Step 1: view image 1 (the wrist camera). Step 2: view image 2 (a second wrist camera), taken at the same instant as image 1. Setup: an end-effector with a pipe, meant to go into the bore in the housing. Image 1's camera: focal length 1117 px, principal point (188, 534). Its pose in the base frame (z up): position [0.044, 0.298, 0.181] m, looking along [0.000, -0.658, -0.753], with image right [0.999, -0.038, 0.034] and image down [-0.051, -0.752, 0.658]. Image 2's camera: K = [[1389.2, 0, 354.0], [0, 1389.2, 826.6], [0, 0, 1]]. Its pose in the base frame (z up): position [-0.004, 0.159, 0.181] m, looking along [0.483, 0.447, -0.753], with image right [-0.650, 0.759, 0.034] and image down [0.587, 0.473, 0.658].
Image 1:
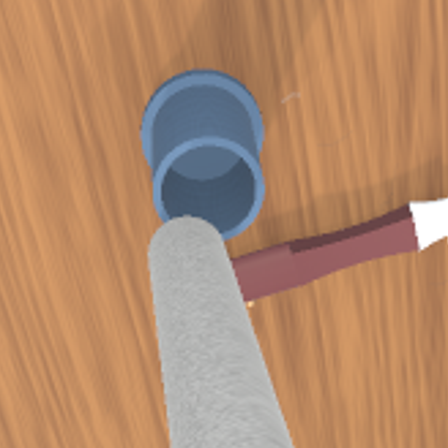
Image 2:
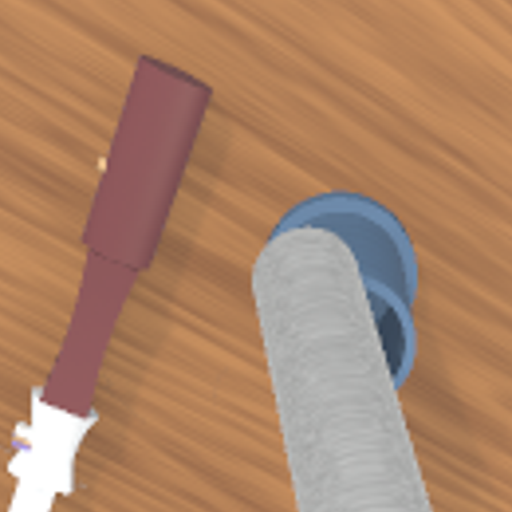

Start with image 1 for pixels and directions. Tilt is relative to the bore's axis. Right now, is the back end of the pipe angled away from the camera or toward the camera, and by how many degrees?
Toward the camera, 11 degrees
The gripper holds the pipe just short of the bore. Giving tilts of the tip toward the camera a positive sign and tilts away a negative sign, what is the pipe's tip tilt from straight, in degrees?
-11°
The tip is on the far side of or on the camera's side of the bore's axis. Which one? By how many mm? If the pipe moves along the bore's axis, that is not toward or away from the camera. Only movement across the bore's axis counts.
10.5 mm to the far side
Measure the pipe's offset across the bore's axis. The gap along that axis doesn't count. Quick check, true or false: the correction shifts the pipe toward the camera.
True
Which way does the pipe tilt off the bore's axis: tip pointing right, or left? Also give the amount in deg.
3 degrees left
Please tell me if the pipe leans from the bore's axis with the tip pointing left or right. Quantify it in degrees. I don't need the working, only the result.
3 degrees left
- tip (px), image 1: (186, 255)
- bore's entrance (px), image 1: (208, 191)
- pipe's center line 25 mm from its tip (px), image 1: (196, 298)
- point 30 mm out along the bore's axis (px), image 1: (217, 271)
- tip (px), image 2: (305, 279)
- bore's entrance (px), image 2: (344, 346)
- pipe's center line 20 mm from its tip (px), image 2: (326, 360)
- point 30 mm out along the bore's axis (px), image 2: (351, 442)
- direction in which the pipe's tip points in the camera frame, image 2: [-0.15, -0.76, 0.63]
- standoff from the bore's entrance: 2.8 mm
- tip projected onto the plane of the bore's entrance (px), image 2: (305, 271)
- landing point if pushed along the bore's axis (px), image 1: (186, 248)
